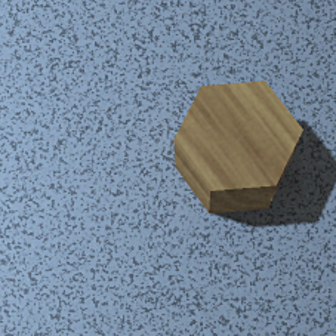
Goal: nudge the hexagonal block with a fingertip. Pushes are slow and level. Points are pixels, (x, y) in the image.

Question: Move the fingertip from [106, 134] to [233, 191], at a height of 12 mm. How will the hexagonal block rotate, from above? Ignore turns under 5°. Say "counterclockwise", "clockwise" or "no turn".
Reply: counterclockwise

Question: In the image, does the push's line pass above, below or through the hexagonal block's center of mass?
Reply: Below it
